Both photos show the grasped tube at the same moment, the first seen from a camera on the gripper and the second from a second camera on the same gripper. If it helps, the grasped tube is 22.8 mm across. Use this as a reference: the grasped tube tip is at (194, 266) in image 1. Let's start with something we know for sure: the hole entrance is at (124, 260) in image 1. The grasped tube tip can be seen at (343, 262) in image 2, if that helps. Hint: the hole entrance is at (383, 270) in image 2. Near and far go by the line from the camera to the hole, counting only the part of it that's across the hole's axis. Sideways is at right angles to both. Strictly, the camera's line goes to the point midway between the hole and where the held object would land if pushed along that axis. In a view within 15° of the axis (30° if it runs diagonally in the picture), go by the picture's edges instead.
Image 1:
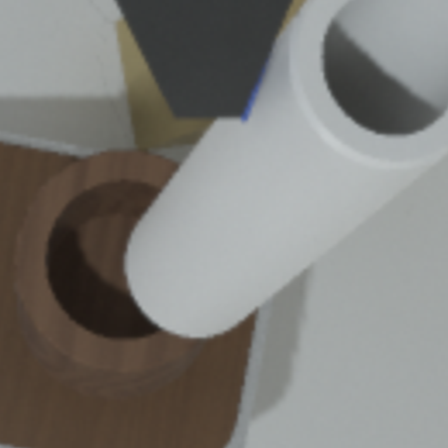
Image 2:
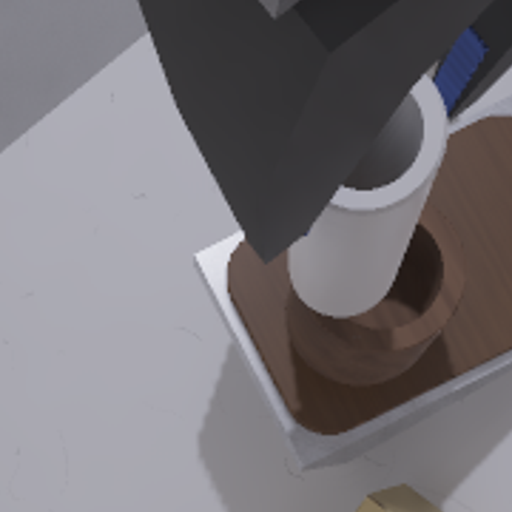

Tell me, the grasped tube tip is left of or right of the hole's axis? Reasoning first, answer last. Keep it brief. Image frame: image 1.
Tip at (194, 266), hole at (124, 260)
Gap along the axis ≈ 12.4 mm
Pushed straight in, it lands at (186, 285)
Its miss has a component of 67.2 px right
Scale that way ≈ 5.91 px/mm
Offset = 67.2 / 5.91 = 11.4 mm
Answer: right
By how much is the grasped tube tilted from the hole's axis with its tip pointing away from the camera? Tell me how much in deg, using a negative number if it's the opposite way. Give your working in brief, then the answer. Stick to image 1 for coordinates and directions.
Tip at (194, 266)
50 mm back along its center line: (305, 152)
If it were straight, that would be at (237, 162)
The difference has a component of 31.8 px away from the camera
At about 8.01 px/mm, that's 31.8 / 8.01 = 4.0 mm
Its rear end leans asin(4.0 / 50) = 5° that way, so its tip points towards the camera
Answer: -5
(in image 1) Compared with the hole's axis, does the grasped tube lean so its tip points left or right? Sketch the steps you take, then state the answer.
Tip at (194, 266)
50 mm back along its center line: (305, 152)
If it were straight, that would be at (237, 162)
The difference has a component of 62.2 px right
At about 7.92 px/mm, that's 62.2 / 7.92 = 7.9 mm
Its rear end leans asin(7.9 / 50) = 9° that way, so its tip points left
Answer: left
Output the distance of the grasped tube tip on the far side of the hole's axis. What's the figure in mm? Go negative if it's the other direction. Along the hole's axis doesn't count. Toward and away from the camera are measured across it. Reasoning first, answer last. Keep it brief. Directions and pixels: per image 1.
Image 1: tip at (194, 266), hole at (124, 260)
Image 2: tip at (343, 262), hole at (383, 270)
Let g be the gap along the axis, d the offset away from image 1's camera, and s the offset to the right in image 1
s ≈ 11.4 mm
In image 1 it looks 1.3 mm out along the axis: 0.26 g + 0.96 d - 0.08 s = 1.3
In image 2 it looks -2.4 mm out along the axis: 0.39 g - 0.6 d - 0.69 s = -2.4
Solving: g = 12.4 mm, d = -1.1 mm
Answer: -1.1
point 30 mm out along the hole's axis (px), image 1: (136, 205)
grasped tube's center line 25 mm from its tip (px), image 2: (349, 230)
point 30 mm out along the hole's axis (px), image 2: (414, 213)
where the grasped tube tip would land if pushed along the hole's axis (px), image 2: (333, 283)
